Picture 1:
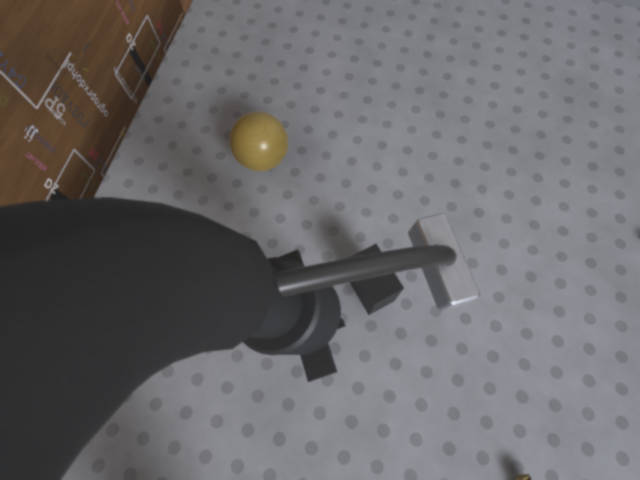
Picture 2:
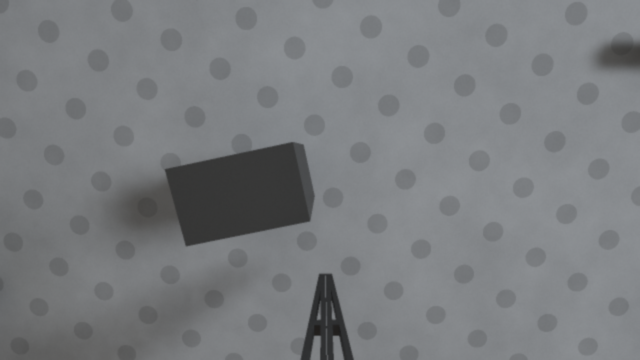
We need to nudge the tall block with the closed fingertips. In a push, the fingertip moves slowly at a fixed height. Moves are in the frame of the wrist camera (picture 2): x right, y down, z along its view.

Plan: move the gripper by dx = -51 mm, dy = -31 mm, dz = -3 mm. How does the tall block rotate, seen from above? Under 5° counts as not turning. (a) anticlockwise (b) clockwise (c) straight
b

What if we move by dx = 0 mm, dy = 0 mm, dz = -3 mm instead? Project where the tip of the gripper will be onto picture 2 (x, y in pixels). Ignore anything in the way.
(325, 278)

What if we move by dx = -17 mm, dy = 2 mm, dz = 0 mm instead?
(293, 280)

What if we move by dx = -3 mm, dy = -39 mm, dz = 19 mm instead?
(319, 199)

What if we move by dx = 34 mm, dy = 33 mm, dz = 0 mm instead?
(390, 340)
